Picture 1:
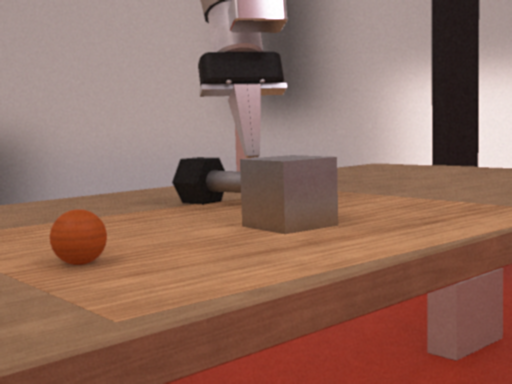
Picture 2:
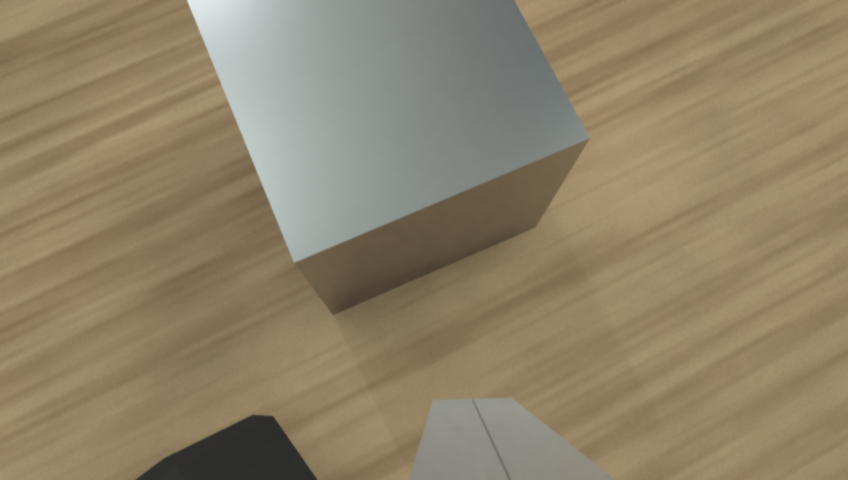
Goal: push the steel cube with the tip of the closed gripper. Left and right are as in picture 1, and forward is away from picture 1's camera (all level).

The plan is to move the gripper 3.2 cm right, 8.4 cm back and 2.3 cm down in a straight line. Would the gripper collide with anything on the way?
Yes.
